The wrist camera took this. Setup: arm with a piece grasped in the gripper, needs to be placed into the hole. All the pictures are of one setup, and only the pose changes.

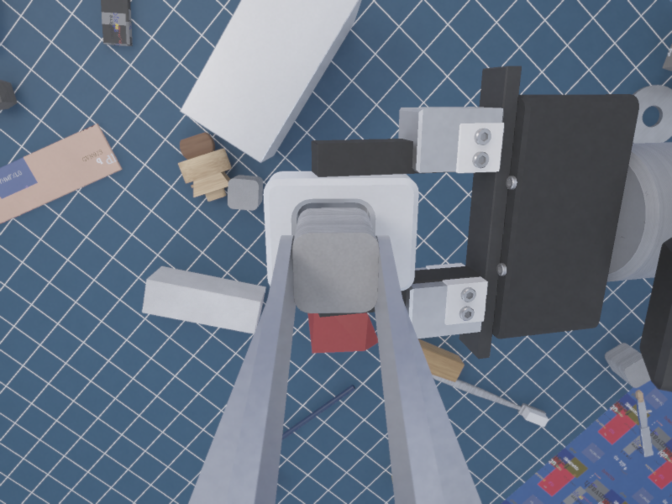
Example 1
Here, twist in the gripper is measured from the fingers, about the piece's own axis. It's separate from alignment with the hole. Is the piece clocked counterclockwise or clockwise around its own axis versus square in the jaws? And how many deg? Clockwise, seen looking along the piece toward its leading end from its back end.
0 deg

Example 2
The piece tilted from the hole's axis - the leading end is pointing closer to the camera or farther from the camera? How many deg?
0 deg

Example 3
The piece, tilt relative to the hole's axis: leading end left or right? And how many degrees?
0 deg

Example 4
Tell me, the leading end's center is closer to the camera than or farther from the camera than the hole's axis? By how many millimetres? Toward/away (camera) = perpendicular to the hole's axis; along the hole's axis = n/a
0 mm

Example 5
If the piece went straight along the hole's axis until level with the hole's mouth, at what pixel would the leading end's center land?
(333, 240)

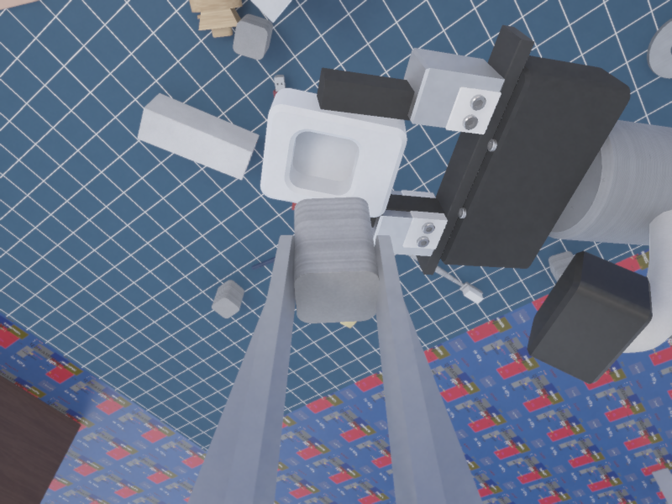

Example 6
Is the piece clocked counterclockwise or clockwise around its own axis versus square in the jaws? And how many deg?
0 deg

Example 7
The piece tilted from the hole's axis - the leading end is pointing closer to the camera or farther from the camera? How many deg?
Closer, 8 deg

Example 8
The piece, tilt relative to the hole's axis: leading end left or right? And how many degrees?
Left, 7 deg

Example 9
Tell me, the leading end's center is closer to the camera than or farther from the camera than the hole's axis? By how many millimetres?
Farther, 1 mm

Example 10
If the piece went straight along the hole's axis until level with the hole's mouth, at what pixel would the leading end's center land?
(337, 170)

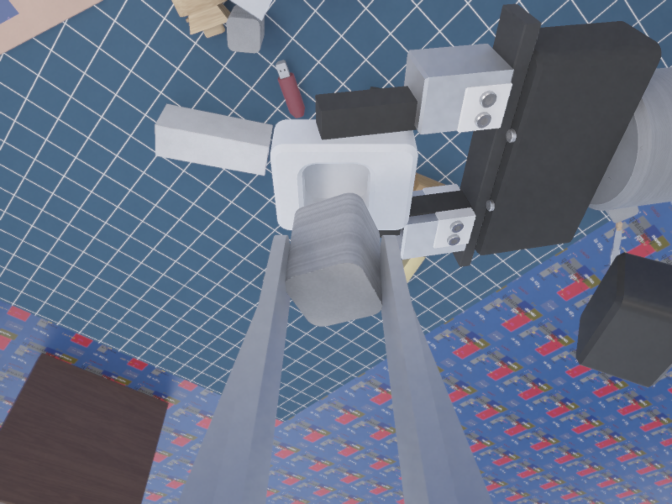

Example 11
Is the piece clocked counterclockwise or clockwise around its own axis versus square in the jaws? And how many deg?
Counterclockwise, 24 deg

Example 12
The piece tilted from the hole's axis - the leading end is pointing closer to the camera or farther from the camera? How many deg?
Farther, 1 deg

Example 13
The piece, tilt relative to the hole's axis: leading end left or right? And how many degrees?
Right, 2 deg

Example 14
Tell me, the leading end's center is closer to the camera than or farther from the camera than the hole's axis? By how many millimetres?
Closer, 6 mm

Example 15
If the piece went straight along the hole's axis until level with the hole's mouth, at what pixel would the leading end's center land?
(337, 181)

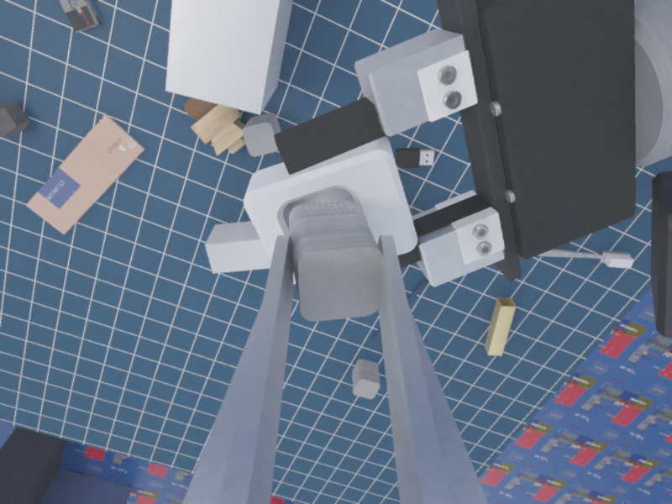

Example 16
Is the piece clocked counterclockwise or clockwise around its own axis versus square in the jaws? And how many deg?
0 deg

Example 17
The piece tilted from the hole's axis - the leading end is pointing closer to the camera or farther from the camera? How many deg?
Farther, 3 deg

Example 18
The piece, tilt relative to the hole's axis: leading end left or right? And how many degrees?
Left, 9 deg

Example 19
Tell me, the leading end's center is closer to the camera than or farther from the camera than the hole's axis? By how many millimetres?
0 mm

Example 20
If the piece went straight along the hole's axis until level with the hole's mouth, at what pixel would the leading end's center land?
(325, 228)

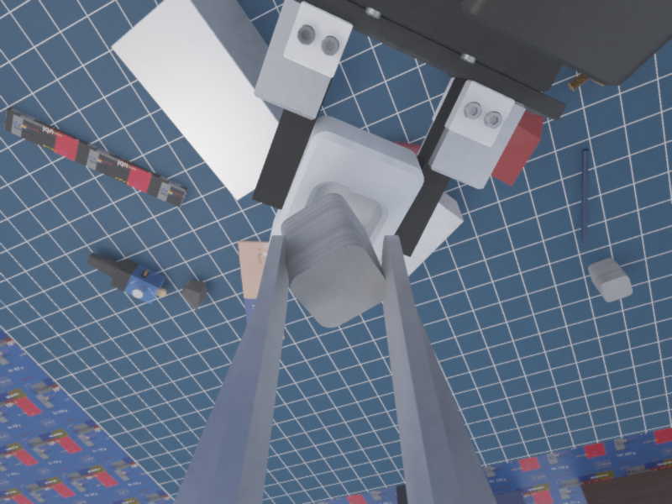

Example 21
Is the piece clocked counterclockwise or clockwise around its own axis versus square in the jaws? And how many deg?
Counterclockwise, 30 deg

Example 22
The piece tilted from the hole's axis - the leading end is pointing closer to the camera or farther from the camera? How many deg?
Closer, 1 deg

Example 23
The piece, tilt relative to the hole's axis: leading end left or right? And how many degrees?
Left, 10 deg

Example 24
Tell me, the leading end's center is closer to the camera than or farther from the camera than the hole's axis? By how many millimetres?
Closer, 3 mm

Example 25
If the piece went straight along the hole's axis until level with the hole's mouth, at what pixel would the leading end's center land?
(324, 217)

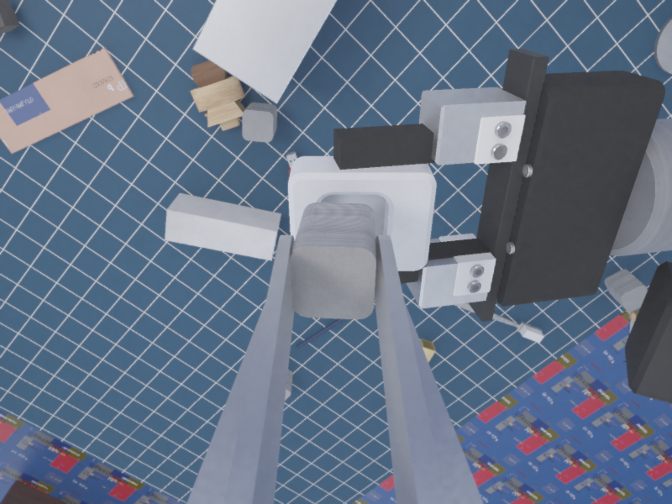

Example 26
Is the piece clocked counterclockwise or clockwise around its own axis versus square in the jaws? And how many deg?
0 deg

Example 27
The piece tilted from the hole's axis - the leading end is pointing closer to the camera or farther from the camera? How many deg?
Farther, 3 deg

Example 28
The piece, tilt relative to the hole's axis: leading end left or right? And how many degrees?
Right, 3 deg

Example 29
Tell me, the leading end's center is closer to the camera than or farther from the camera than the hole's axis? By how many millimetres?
Closer, 5 mm

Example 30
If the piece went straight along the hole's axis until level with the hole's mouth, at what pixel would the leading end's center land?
(338, 216)

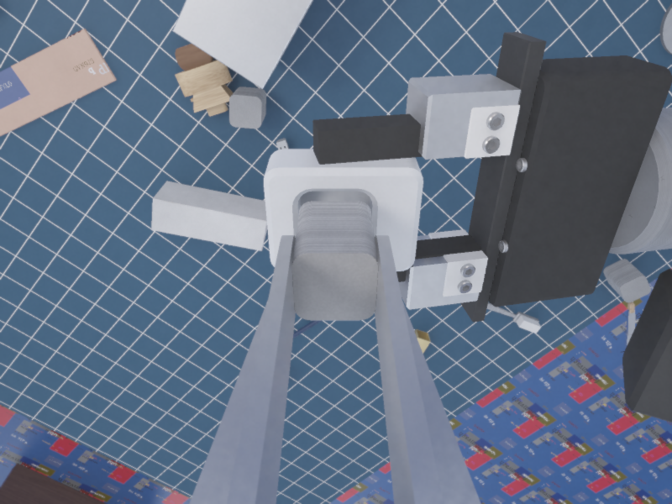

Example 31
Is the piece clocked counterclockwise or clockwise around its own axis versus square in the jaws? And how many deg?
0 deg

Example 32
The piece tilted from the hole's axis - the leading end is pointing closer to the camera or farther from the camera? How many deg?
0 deg

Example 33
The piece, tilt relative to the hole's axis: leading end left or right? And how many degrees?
0 deg

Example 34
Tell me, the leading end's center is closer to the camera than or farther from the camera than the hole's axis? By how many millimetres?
0 mm

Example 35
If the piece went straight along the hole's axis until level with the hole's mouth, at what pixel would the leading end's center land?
(335, 226)

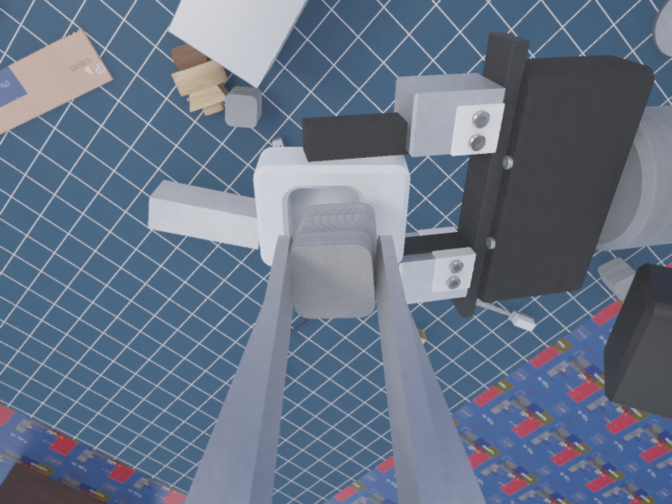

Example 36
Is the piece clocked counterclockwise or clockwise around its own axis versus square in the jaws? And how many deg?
Counterclockwise, 6 deg

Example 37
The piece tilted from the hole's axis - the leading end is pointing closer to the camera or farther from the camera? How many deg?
Farther, 5 deg

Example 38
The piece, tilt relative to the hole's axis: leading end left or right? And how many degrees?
Right, 6 deg

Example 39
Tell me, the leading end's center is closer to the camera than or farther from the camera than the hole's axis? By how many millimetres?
Farther, 1 mm

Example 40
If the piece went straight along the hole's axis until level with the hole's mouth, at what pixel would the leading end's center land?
(341, 225)
